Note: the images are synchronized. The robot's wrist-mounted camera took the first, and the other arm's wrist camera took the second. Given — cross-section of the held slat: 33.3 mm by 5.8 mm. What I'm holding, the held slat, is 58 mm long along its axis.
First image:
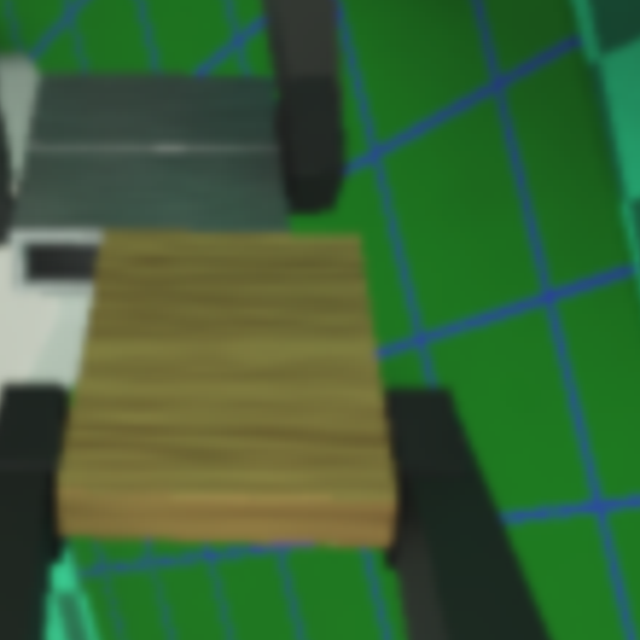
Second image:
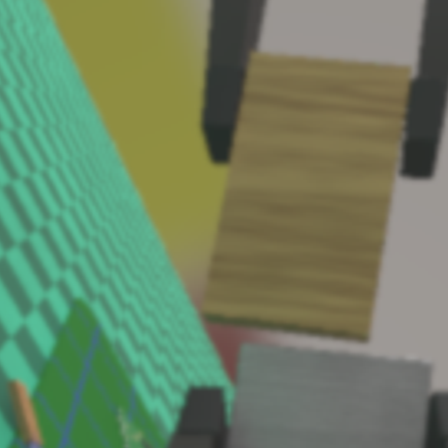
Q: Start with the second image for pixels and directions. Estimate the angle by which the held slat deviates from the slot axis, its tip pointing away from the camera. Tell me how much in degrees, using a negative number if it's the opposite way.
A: 4
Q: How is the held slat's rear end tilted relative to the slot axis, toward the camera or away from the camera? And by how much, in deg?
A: Toward, 4 degrees
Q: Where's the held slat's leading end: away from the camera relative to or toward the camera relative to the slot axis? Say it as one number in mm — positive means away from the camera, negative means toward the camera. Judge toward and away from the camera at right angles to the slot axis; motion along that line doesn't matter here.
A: -3.5
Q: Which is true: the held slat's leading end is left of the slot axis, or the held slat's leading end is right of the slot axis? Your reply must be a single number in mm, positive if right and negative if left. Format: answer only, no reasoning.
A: -11.0
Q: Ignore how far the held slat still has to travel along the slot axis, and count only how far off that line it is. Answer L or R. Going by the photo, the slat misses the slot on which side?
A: L
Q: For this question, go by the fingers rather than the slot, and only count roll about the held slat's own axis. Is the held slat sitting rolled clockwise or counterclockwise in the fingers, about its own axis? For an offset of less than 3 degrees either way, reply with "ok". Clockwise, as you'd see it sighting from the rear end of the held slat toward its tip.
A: ok
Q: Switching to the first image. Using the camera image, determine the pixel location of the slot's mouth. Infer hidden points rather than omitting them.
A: [149, 266]
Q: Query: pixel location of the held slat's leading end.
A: [229, 252]
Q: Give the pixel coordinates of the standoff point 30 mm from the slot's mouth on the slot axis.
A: [145, 396]
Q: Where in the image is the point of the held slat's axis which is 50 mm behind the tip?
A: [225, 472]
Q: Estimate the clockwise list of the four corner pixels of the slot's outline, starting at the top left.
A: [24, 243], [275, 248], [272, 289], [26, 283]
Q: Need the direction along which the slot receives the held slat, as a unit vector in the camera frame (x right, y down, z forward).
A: [0.01, -0.67, 0.74]
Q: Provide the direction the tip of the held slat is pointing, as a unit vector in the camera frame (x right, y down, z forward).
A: [0.05, -0.62, 0.78]
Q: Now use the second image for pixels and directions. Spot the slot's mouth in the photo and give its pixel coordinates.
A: [336, 359]
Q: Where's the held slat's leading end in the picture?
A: [285, 328]
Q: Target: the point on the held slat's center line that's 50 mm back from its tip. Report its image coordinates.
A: [325, 101]
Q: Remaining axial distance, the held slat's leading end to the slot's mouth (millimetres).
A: 3.7 mm
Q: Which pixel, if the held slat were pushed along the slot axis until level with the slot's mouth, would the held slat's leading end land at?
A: [282, 346]
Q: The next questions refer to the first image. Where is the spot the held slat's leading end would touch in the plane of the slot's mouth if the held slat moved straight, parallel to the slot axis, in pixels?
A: [229, 237]
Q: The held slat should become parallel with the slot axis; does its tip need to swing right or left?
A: Left
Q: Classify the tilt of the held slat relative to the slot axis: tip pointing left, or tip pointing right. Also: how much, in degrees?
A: Right, 2 degrees
